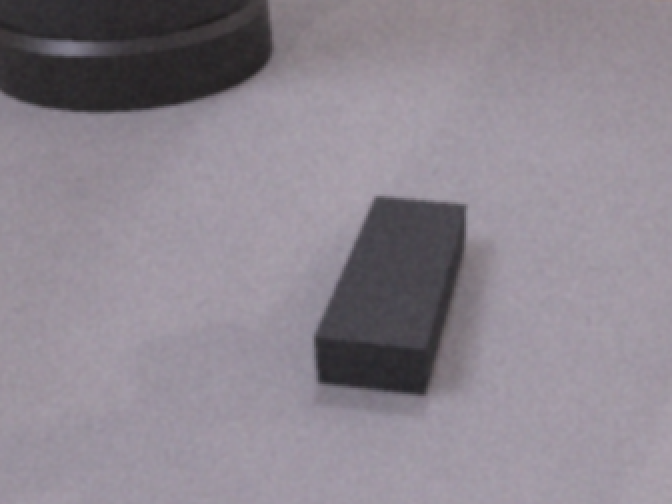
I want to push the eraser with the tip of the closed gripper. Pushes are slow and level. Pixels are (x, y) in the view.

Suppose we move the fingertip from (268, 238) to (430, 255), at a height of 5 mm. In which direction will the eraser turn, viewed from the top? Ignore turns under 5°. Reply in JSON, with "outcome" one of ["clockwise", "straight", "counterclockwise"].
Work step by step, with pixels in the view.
In the view, it goes mostly right.
The center of mass is at (398, 286).
The push's line passes above the center of mass.
Pushing right, above the center of mass, turns it clockwise.
Answer: {"outcome": "clockwise"}
